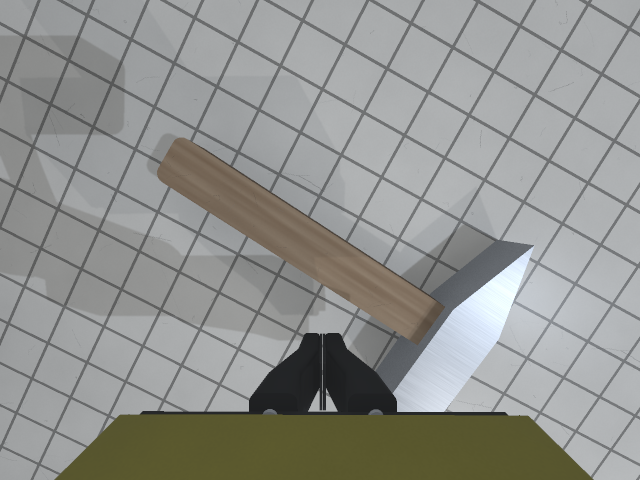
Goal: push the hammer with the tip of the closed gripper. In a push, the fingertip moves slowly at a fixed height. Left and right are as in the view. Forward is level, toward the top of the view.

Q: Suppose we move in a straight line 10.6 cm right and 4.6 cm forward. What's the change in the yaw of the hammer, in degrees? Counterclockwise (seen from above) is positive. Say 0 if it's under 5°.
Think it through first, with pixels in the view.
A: The push goes from (322, 352) to (529, 268).
In the view, it goes mostly right.
The center of mass is at (430, 331). Projected to the push's height, it's at (437, 338).
The push's line passes above the center of mass.
Pushing right, above the center of mass, turns it clockwise.
Answer: -15
